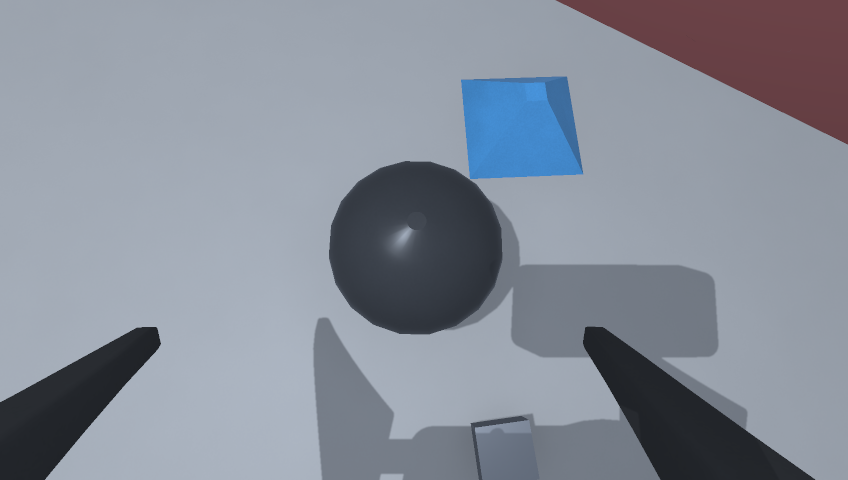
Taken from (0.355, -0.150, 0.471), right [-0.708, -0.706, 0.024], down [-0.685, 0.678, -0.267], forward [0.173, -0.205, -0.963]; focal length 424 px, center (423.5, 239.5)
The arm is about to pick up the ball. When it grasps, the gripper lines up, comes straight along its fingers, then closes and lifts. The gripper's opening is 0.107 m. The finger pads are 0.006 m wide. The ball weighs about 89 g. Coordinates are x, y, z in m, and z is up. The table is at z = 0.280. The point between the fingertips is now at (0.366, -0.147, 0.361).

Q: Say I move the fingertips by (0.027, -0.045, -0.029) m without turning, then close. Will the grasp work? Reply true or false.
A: false

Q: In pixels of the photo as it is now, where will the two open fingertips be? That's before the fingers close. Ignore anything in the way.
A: (267, 189) and (572, 191)
